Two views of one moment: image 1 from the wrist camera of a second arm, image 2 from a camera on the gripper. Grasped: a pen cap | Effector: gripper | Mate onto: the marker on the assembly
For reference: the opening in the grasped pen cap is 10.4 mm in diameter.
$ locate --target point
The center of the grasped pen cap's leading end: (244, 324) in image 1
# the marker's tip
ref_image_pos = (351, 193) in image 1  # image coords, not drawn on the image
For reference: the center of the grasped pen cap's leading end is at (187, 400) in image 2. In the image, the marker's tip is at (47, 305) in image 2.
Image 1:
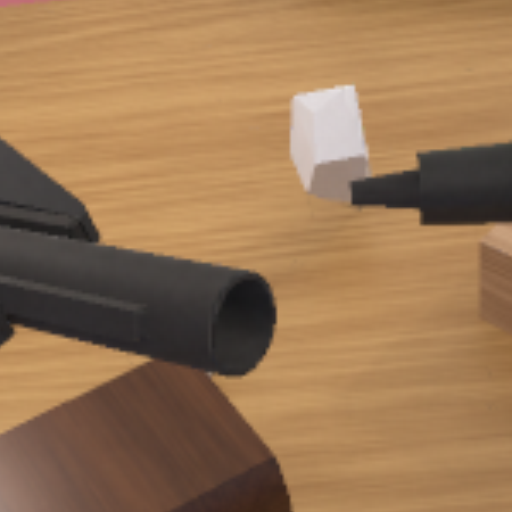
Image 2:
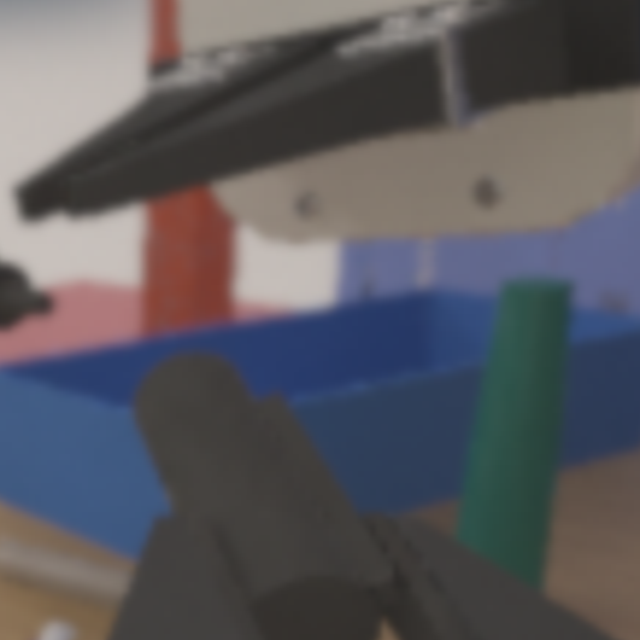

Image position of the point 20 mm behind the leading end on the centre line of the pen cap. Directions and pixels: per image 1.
(115, 297)

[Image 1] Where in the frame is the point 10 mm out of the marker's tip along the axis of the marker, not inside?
(260, 198)

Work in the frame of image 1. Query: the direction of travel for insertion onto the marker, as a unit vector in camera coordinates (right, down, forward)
[0.99, -0.05, -0.12]

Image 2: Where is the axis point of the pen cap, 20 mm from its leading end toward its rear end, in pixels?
(233, 491)

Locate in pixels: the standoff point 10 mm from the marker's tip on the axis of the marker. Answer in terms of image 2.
(108, 316)

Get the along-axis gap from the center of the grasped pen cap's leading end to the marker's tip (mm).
12.6 mm

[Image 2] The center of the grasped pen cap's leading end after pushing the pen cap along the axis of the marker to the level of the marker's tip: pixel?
(109, 380)

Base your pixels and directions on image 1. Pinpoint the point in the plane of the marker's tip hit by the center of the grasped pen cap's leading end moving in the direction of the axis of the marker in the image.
(357, 319)

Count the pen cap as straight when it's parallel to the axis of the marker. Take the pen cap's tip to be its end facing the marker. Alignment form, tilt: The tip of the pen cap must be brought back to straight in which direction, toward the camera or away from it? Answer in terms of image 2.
The tip must be brought back 27° toward the camera.

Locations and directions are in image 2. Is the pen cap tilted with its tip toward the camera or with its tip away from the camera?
It's tilted 27° with its tip away from the camera.

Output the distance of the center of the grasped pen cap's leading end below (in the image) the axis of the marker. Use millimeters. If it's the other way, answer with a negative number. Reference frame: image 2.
+6.8

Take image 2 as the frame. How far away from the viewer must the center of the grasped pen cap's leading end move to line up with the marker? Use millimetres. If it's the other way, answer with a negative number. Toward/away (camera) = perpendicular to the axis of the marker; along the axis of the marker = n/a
-12.1

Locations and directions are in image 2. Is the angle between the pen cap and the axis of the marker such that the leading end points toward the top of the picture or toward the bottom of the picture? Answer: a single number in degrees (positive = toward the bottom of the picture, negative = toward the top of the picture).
-21

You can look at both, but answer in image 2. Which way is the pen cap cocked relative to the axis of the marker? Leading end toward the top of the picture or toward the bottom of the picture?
Up

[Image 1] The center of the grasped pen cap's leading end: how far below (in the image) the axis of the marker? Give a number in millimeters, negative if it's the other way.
+13.9

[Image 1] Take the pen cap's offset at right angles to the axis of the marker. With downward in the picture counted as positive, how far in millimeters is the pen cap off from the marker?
+13.9 mm
